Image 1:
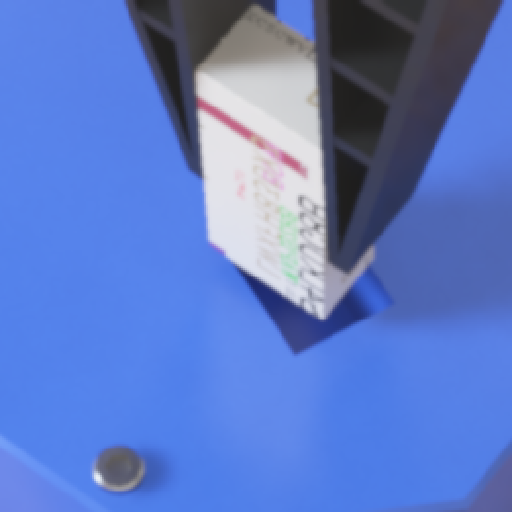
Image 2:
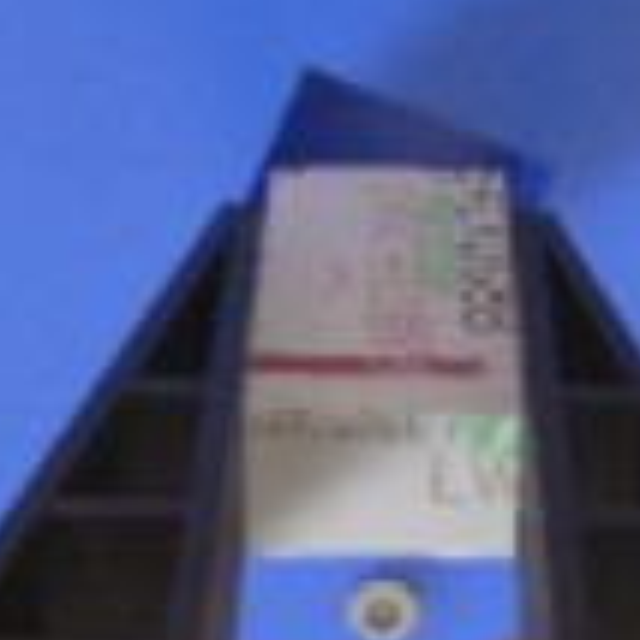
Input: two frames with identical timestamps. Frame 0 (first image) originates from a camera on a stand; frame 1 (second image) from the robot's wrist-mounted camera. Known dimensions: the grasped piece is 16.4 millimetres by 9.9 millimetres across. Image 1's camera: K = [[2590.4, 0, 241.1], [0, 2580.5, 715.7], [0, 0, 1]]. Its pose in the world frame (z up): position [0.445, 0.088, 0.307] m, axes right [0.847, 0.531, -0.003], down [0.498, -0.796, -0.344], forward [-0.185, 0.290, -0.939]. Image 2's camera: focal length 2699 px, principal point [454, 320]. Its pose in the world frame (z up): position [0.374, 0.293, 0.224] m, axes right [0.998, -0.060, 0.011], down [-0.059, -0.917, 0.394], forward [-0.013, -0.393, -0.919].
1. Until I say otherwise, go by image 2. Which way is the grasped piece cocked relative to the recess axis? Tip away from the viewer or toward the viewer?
Toward
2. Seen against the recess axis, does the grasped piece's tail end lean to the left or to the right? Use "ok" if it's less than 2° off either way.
ok
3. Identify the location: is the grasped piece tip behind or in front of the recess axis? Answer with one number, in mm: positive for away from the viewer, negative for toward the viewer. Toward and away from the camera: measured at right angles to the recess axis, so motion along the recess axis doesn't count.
1
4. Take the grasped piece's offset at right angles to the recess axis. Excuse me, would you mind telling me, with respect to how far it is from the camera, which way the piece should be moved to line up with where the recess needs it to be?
Nearer the camera
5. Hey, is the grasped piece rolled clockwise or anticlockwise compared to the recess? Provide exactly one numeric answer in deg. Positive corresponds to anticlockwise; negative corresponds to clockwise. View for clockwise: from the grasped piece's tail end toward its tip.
22.5
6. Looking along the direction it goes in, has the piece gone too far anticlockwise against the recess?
Yes
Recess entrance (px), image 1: [301, 264]
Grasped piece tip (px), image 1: [291, 252]
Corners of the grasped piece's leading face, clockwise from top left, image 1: [260, 185], [373, 258], [322, 320], [209, 245]
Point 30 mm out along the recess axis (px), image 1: [306, 122]
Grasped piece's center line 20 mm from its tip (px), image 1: [289, 165]
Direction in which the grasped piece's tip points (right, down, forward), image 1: [0.03, 0.31, 0.95]
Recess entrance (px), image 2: [395, 197]
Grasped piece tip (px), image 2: [387, 231]
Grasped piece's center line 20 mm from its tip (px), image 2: [384, 353]
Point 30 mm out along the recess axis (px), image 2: [391, 361]
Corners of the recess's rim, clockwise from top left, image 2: [305, 63], [559, 169], [482, 325], [232, 224]
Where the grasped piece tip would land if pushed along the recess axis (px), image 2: [387, 212]
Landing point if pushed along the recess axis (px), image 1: [290, 268]
